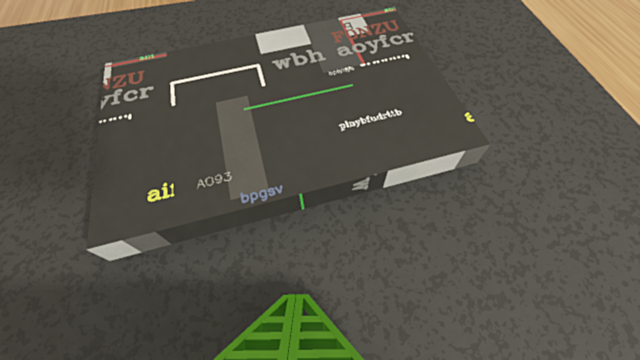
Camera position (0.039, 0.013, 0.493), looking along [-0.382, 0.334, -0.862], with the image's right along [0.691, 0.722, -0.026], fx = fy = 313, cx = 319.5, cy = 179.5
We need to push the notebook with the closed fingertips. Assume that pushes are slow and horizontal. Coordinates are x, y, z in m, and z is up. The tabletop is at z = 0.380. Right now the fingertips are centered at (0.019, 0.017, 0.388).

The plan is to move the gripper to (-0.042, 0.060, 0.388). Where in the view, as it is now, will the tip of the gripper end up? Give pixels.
(278, 122)

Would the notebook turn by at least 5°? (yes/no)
no

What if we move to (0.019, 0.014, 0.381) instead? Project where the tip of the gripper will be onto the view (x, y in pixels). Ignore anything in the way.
(290, 311)

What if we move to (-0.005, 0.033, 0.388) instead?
(285, 219)

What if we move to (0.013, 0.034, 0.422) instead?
(318, 209)

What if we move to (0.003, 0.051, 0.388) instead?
(334, 201)
